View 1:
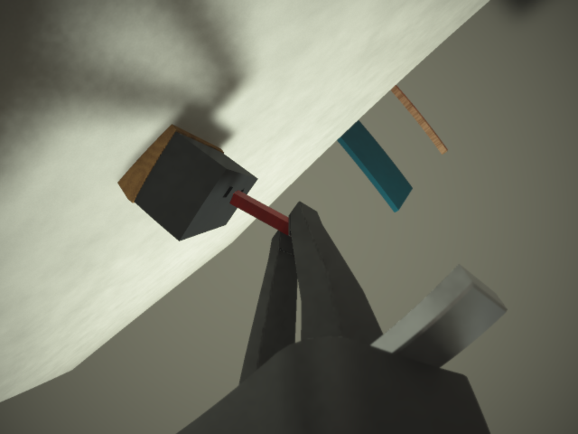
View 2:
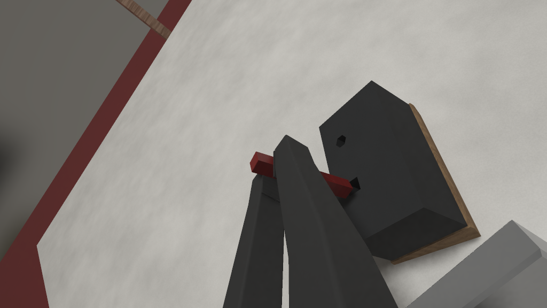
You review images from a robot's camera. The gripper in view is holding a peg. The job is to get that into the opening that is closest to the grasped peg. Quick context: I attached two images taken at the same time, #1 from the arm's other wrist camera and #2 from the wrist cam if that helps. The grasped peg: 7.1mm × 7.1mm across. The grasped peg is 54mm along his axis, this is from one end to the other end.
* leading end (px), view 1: [233, 196]
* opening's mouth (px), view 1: [227, 192]
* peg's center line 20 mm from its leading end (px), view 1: [263, 212]
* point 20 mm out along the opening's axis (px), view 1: [254, 211]
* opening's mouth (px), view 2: [353, 186]
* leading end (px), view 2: [347, 189]
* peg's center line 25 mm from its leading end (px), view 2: [306, 177]
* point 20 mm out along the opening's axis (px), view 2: [326, 175]
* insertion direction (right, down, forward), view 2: [0.80, 0.32, 0.50]
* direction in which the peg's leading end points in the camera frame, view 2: [0.88, 0.27, 0.39]
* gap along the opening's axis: 5.2 mm
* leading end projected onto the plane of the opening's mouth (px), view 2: [353, 191]
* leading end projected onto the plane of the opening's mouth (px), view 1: [226, 191]
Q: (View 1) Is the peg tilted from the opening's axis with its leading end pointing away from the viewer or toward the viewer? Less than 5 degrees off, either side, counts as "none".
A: none
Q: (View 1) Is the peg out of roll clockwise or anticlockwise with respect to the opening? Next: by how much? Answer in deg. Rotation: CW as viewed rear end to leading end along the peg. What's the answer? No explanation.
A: 17 degrees anticlockwise
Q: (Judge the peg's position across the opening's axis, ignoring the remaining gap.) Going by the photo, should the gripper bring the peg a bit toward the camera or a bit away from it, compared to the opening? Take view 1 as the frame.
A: A bit away from the camera, 3.2 mm.
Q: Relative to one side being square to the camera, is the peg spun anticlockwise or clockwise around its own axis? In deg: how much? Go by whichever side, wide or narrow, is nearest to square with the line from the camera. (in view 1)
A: Unclear from this view: somewhere between 2 degrees clockwise and 37 degrees anticlockwise. A closer look or another angle would help.
